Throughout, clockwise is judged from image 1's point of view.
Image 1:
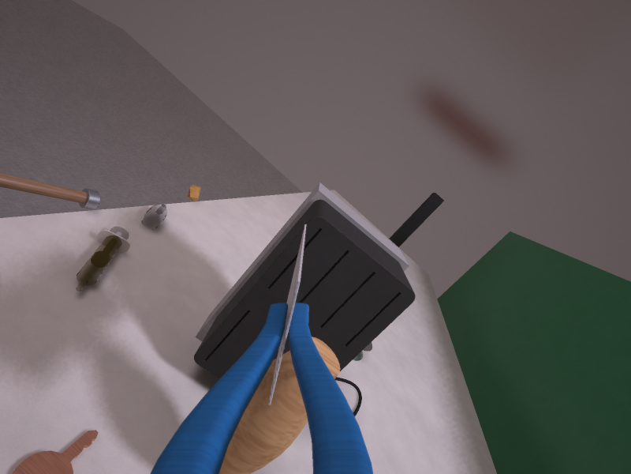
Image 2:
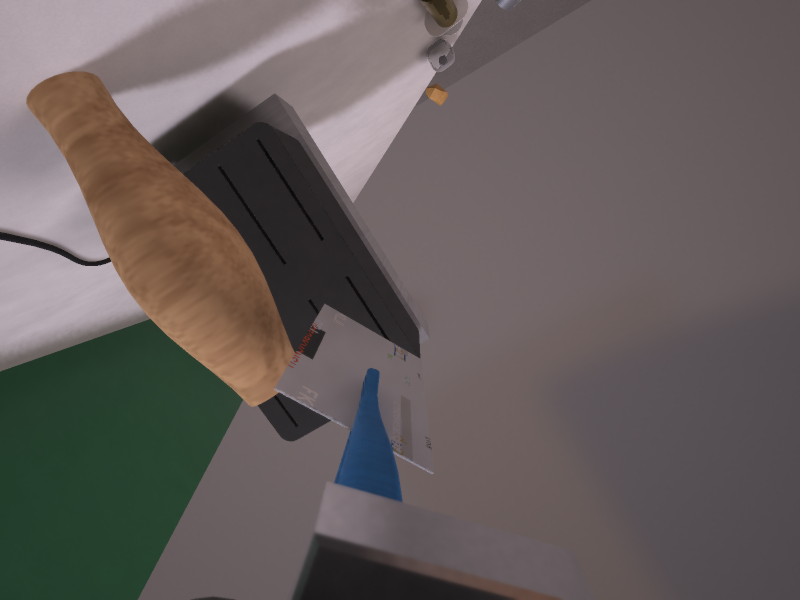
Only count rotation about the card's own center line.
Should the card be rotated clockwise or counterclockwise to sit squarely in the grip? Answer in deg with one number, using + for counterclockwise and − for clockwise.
13.2
